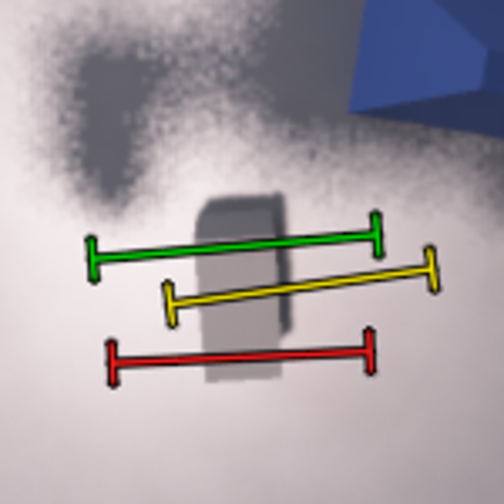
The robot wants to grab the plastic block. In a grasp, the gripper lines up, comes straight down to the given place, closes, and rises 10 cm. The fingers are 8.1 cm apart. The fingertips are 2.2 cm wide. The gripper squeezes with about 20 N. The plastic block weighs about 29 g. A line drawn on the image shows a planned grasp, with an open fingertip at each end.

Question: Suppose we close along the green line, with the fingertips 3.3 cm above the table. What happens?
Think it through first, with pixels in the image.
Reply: Open fingertips: (92, 259) and (377, 235)
Way in: clear.
Between the pads: nothing. They close 0.2 cm short of it.
Answer: The fingers miss it, and close on air.
